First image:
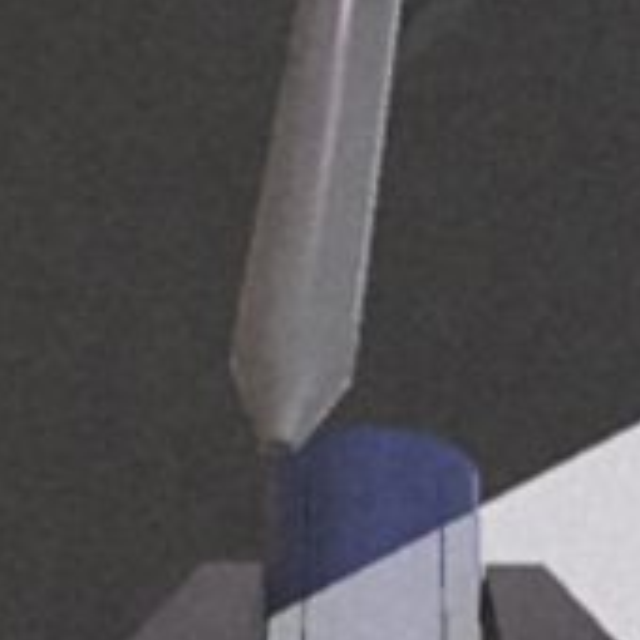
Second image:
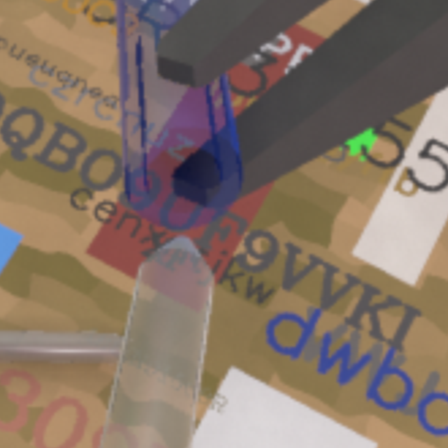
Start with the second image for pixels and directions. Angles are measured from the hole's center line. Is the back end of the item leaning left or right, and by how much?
Left, 9°

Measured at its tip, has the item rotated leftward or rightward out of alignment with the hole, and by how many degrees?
Rightward, 9°

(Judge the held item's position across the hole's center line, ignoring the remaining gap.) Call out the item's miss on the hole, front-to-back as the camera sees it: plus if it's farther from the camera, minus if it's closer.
+8 mm

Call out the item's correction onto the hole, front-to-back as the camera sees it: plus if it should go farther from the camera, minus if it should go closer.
-8 mm

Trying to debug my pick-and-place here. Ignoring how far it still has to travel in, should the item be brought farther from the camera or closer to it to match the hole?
Closer

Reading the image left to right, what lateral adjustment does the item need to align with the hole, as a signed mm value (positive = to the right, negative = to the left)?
+1 mm

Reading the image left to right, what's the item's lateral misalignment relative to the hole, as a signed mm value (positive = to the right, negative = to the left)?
-1 mm

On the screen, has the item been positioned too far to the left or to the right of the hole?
It has been positioned too far to the left.

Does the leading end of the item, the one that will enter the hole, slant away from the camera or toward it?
away

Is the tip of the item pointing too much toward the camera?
No

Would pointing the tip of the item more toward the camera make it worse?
No
